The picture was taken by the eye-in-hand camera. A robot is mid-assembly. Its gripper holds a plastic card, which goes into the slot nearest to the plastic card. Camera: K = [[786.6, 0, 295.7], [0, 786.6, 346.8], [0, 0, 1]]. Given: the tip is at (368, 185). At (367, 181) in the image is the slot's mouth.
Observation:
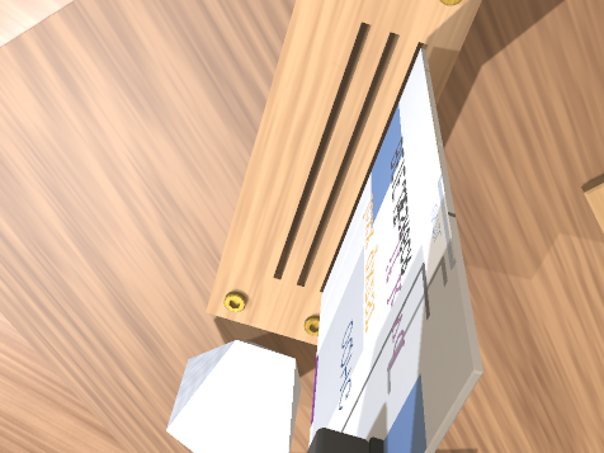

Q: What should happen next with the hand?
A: It's lined up and straight, so slide it straight in.
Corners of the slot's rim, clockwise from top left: (417, 45), (426, 48), (328, 291), (320, 289)
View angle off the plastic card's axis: 26.4 degrees
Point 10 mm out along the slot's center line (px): (367, 206)
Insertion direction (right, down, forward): [0.08, -0.61, 0.79]
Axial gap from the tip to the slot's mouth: 2.0 mm
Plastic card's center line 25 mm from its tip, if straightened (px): (366, 253)
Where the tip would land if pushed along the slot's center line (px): (368, 181)
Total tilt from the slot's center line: 0.6 degrees
